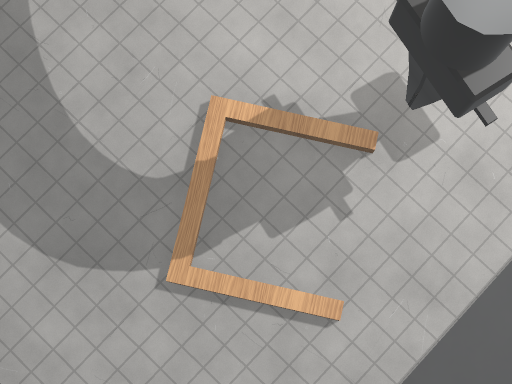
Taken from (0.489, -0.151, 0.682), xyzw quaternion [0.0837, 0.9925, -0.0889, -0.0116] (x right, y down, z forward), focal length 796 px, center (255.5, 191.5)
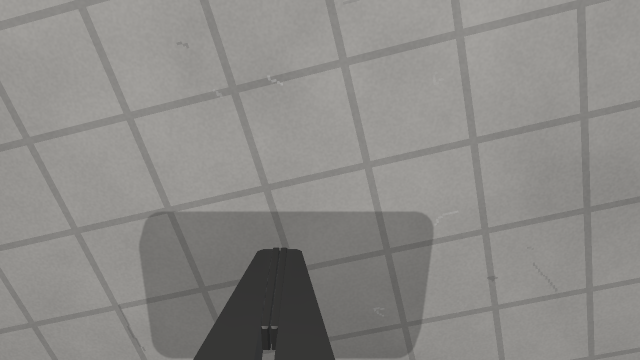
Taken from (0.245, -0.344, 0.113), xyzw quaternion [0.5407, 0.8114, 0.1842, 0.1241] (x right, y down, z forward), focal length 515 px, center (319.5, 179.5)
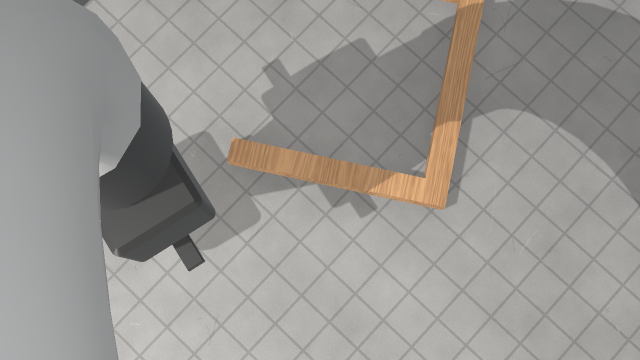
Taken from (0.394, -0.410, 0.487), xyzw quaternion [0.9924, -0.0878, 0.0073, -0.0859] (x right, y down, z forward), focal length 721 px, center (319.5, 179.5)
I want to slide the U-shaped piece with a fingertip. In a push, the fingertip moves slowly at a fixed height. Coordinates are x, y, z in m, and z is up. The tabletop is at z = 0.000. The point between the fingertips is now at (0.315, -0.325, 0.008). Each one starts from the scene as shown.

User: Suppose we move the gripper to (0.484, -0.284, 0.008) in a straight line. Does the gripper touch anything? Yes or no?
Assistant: Yes

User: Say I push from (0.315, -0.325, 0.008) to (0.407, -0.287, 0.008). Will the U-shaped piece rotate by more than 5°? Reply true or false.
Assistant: true

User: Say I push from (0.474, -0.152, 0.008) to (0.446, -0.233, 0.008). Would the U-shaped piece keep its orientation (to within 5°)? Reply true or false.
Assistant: false

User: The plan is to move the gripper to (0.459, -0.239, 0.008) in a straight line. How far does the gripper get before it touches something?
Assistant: About 0.037 m

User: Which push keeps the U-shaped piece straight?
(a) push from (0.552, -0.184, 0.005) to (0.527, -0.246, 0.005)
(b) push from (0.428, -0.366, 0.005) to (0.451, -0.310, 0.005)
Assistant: (b)

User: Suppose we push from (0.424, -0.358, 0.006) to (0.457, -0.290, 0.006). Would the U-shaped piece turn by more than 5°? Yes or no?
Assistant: No
